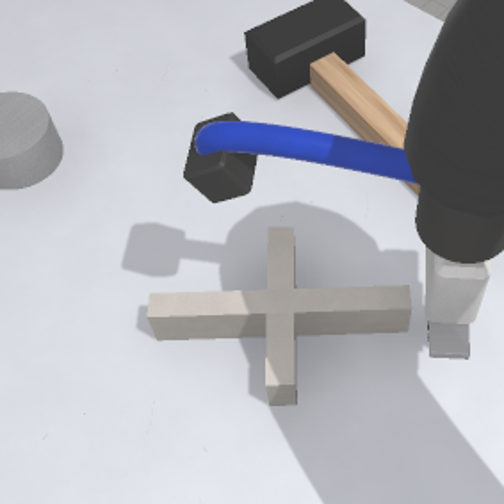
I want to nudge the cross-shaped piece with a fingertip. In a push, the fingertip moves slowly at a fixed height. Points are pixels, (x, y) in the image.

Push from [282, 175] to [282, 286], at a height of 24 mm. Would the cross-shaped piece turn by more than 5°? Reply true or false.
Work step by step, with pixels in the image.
In the image, it goes mostly down.
The center of mass is at [281, 313]. Projected to the push's height, it's at [280, 305].
The push's line passes through the center of mass.
Pushing down, through the center of mass, slides it with almost no turn.
Answer: false
